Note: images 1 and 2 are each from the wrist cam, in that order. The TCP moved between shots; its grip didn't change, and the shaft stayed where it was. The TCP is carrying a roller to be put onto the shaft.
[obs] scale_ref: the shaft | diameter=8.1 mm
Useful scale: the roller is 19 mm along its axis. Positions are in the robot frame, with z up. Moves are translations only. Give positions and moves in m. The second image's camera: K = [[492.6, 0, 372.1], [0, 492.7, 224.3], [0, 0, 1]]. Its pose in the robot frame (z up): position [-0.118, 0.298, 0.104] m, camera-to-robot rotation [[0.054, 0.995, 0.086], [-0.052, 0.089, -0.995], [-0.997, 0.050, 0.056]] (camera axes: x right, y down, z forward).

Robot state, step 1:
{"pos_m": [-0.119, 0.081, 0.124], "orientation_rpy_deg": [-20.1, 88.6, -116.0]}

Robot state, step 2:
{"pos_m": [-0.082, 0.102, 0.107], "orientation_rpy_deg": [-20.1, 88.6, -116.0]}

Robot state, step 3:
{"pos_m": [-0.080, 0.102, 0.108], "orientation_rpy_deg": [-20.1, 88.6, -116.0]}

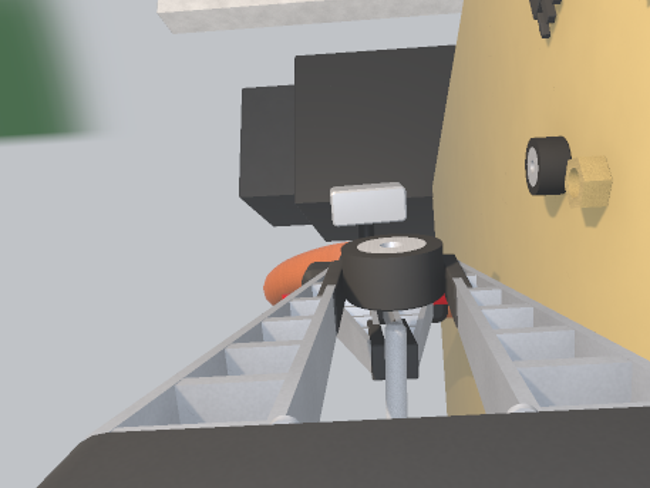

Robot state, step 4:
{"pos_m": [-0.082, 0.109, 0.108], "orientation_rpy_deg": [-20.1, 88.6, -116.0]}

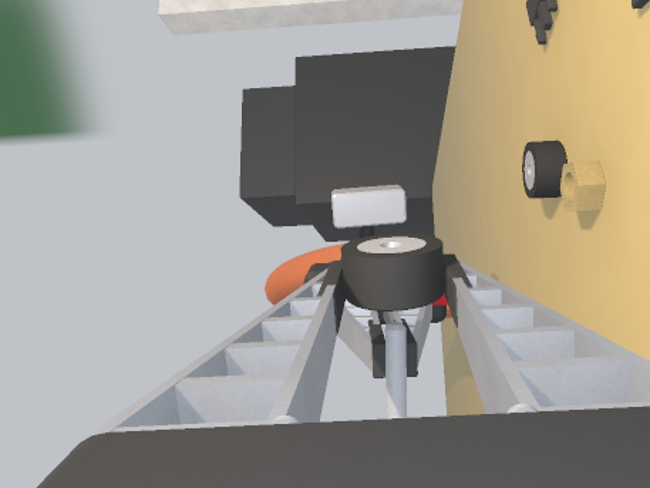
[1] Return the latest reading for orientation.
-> [-20.1, 88.6, -116.0]
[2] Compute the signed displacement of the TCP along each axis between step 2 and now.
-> [0.000, 0.007, 0.001]
